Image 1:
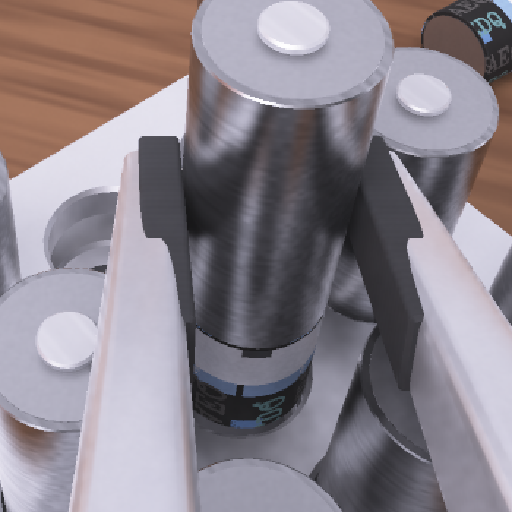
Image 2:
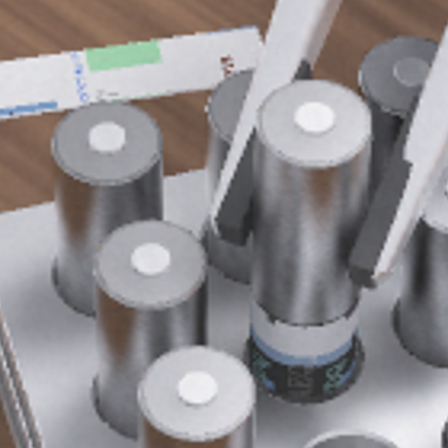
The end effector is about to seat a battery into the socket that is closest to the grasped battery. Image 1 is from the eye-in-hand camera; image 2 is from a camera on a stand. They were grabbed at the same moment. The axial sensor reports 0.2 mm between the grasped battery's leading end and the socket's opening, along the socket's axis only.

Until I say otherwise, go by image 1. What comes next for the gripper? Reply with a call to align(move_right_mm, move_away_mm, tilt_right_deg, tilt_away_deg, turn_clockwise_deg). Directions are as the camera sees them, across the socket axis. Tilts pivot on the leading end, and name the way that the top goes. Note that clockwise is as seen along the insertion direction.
align(-0.3, -0.1, 0, 0, 0)
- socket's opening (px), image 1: (235, 366)
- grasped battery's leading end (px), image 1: (238, 365)
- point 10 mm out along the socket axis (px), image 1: (241, 332)
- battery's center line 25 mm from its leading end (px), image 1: (253, 274)
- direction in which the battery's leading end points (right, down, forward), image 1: [0.00, 0.67, 0.74]
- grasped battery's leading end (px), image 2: (302, 354)
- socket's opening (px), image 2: (304, 355)
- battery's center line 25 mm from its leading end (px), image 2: (306, 276)
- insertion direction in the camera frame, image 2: [-0.07, 0.64, 0.77]
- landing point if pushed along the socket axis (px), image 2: (302, 355)
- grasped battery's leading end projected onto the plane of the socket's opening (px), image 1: (238, 365)
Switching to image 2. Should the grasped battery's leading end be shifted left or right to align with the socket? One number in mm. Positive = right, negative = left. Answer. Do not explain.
+0.3
